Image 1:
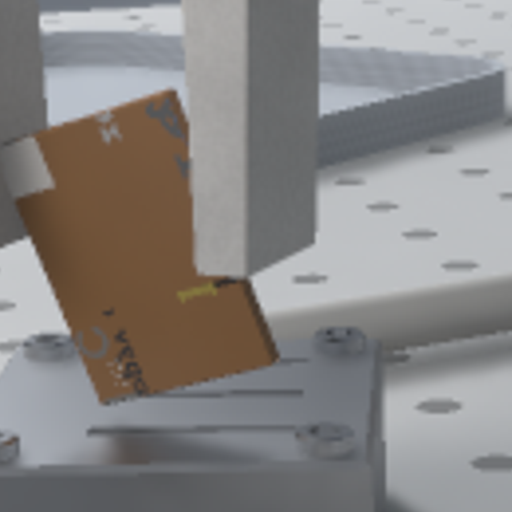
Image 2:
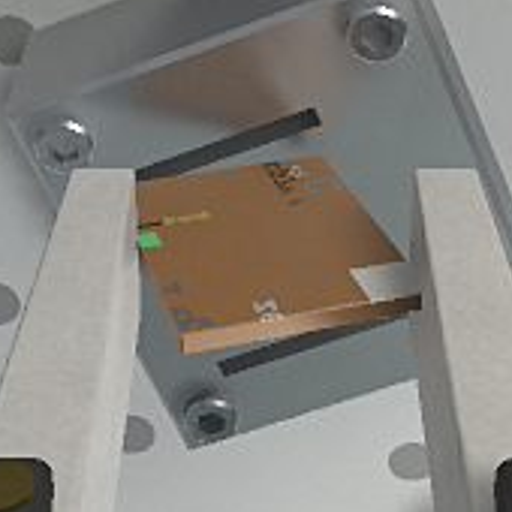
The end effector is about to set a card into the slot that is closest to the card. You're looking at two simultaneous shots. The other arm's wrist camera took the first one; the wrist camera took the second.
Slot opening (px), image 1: (192, 429)
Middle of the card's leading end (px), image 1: (189, 383)
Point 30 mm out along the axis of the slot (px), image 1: (176, 169)
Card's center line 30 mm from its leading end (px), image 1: (88, 135)
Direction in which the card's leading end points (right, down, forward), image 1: [0.35, 0.86, 0.36]
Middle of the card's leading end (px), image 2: (218, 177)
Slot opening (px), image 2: (219, 150)
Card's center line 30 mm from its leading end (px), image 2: (302, 311)
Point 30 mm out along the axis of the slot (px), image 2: (208, 316)
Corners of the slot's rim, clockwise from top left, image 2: (118, 176), (314, 106), (322, 124), (127, 192)
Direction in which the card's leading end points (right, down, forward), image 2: [-0.29, -0.25, 0.92]
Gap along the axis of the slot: 5.5 mm
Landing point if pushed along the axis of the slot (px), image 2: (220, 151)
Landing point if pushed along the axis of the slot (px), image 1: (192, 429)
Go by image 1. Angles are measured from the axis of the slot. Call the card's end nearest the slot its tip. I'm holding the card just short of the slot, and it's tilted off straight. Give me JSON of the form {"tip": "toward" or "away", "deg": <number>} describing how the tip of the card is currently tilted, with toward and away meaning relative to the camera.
{"tip": "toward", "deg": 2}
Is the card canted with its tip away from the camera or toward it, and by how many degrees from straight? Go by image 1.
Tip toward the camera, 2°
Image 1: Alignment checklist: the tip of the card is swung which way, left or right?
right
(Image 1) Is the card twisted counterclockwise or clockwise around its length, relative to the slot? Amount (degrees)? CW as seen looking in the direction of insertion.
Clockwise, 22°
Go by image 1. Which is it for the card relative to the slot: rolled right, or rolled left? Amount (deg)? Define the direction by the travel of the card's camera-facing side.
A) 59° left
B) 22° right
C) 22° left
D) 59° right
C
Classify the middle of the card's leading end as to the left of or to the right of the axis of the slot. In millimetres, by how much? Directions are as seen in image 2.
Right, 0.1 mm
